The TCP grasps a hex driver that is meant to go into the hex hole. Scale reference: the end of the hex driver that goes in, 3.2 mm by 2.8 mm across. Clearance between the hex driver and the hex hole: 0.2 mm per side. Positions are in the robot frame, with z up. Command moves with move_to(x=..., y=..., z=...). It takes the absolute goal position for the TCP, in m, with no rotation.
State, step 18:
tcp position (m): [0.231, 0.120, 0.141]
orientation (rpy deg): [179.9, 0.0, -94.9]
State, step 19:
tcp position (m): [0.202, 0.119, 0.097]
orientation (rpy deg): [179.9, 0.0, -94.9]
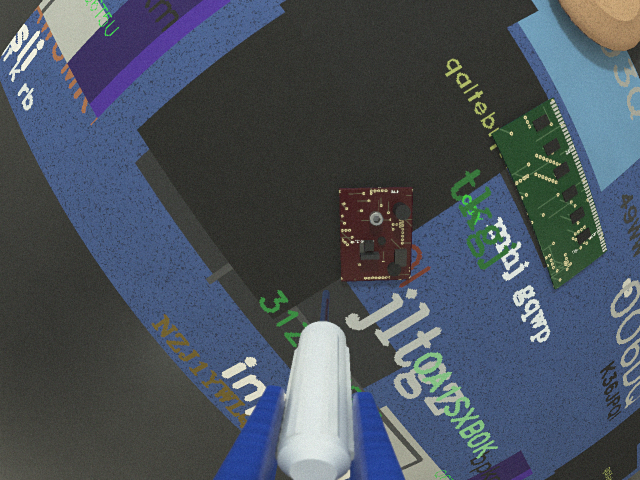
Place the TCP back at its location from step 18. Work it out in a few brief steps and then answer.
Now at [0.202, 0.119, 0.097]
Move by [0.029, 0.001, 0.044]
x: 0.202 + 0.029 = 0.231
y: 0.119 + 0.001 = 0.120
z: 0.097 + 0.044 = 0.141
=> move_to(x=0.231, y=0.120, z=0.141)
